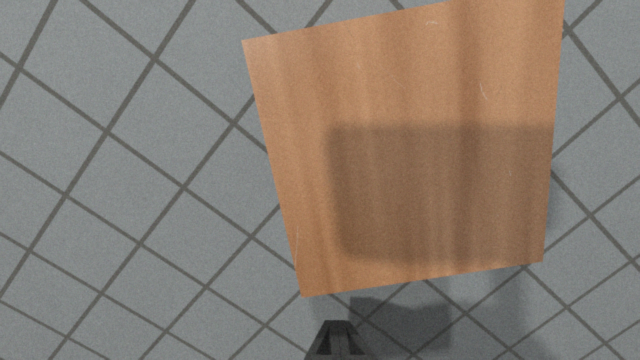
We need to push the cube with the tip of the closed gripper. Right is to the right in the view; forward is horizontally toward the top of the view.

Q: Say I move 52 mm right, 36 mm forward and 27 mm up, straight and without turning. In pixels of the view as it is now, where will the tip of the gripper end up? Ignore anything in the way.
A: (535, 310)

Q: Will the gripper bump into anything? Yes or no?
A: No

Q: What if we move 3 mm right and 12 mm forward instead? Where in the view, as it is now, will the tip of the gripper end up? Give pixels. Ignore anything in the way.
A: (345, 309)

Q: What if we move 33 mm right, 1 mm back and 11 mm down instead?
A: (409, 313)

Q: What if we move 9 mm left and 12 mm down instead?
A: (314, 311)

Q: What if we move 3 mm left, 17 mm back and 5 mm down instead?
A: (326, 355)

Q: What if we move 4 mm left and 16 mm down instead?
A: (325, 305)
